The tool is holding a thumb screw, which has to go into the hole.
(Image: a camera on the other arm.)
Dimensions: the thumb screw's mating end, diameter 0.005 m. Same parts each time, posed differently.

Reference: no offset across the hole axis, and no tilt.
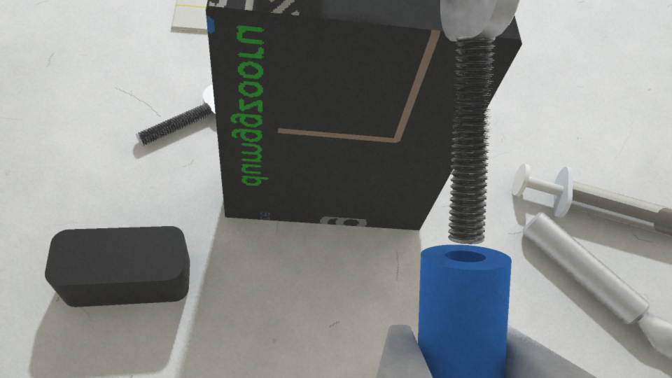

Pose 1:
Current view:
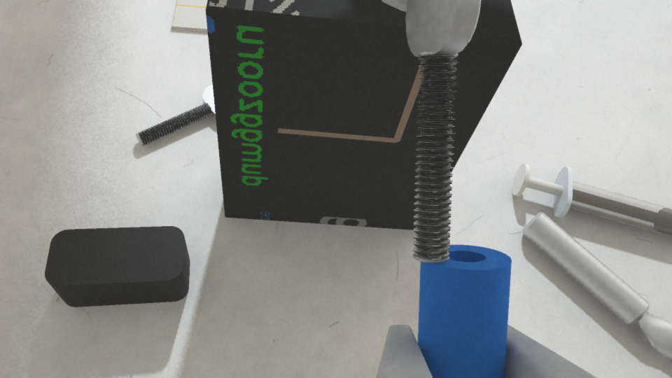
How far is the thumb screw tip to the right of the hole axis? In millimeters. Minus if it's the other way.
-4.5

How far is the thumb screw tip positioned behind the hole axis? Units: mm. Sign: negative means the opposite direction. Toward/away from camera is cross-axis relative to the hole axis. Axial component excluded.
-2.6

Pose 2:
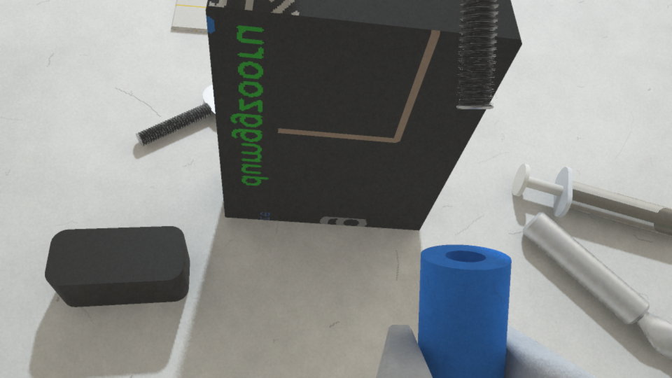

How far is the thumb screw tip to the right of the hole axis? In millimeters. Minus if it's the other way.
0.3

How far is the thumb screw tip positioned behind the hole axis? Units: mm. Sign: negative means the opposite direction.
1.3

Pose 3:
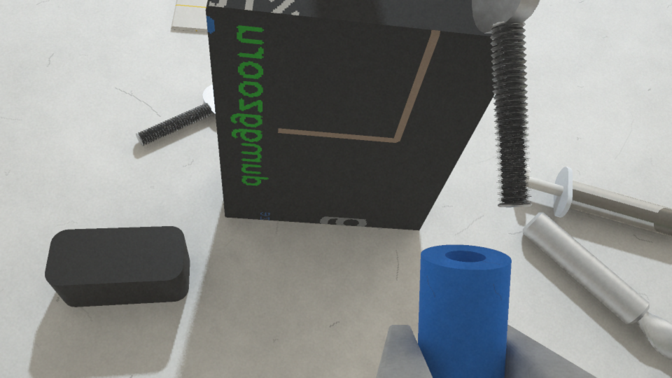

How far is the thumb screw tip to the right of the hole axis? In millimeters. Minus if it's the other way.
6.3

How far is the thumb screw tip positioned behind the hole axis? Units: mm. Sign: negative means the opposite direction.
8.9

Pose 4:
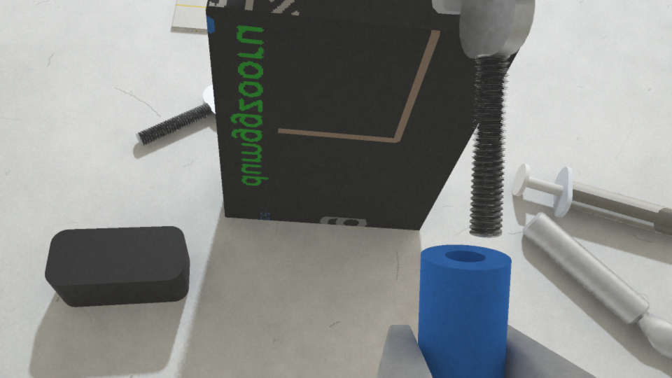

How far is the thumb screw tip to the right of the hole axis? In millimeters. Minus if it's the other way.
2.6

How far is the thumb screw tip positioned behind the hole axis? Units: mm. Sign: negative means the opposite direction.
9.7

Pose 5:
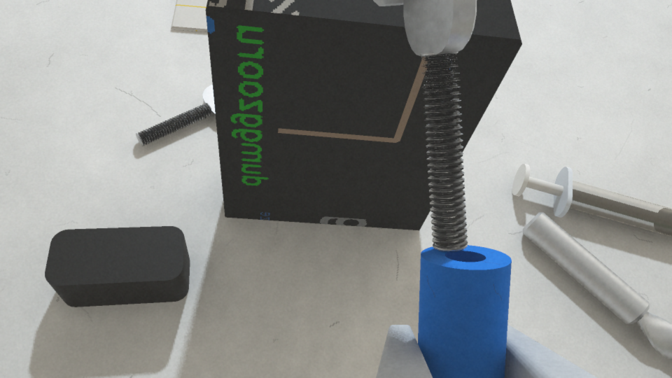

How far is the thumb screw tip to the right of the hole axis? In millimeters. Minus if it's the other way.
-2.1

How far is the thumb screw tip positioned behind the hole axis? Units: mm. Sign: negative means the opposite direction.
1.9
